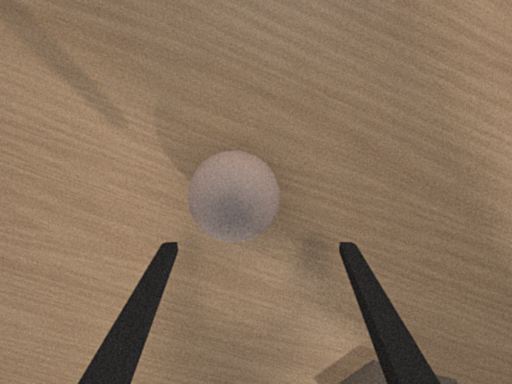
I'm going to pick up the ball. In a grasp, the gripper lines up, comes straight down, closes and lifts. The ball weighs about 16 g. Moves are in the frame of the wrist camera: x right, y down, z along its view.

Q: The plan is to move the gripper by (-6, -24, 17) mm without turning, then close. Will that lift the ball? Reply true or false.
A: true

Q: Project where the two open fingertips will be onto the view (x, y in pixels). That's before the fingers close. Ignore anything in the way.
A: (172, 182) and (312, 181)

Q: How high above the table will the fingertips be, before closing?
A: 14 mm
